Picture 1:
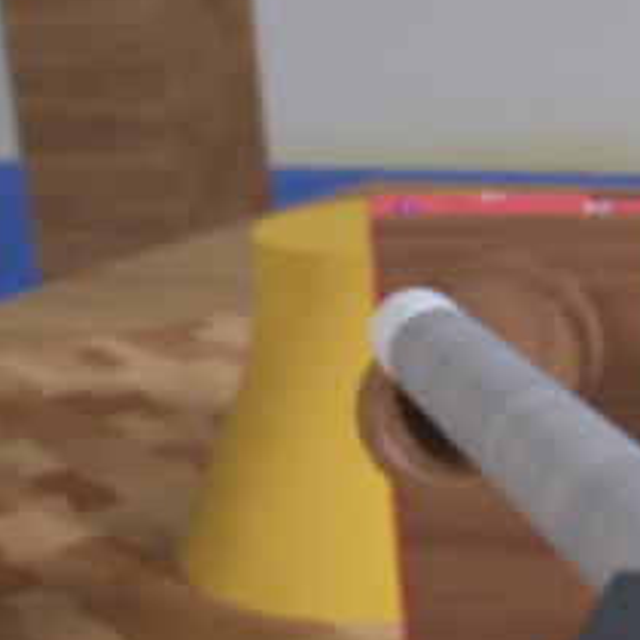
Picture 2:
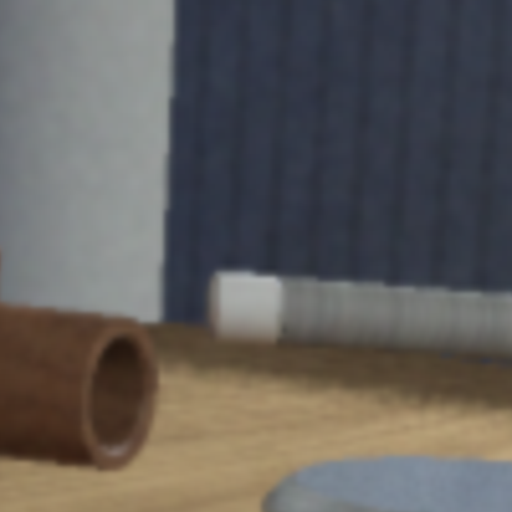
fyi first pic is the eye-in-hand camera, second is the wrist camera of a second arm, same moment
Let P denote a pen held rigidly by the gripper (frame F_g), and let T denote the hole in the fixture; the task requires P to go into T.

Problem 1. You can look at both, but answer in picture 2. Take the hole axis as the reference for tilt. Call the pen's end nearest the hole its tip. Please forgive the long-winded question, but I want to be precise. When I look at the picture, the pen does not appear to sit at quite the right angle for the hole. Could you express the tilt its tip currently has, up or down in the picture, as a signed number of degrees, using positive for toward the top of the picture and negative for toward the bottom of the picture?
-2.9°
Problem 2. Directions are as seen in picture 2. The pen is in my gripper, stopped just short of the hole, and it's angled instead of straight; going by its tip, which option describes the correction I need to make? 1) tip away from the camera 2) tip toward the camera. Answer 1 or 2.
1
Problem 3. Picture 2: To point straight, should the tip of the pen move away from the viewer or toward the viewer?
away
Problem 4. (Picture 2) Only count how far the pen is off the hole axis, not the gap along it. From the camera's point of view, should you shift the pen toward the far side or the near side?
The far side
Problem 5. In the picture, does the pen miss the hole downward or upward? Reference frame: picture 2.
It misses upward in the picture.
